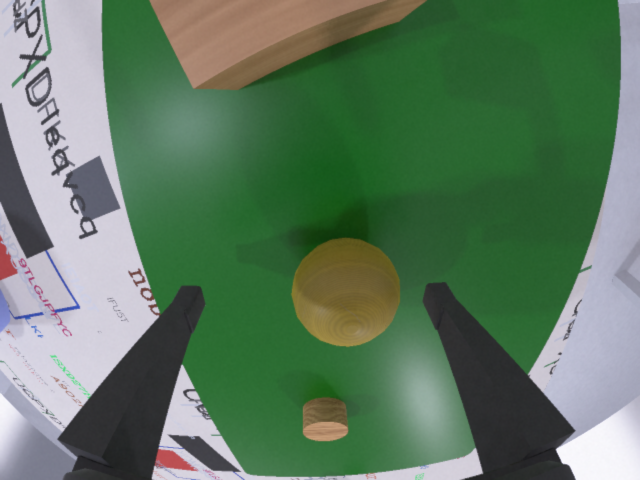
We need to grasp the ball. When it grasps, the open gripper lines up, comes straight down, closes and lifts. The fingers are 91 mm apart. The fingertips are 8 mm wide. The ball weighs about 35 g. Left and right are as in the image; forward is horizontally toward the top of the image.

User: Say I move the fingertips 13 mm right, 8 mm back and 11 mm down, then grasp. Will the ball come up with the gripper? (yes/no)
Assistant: yes

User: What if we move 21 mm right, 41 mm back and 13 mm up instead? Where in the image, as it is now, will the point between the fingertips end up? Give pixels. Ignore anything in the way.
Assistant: [360, 382]

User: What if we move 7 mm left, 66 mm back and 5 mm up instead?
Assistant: [301, 400]

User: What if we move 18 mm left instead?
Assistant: [267, 296]
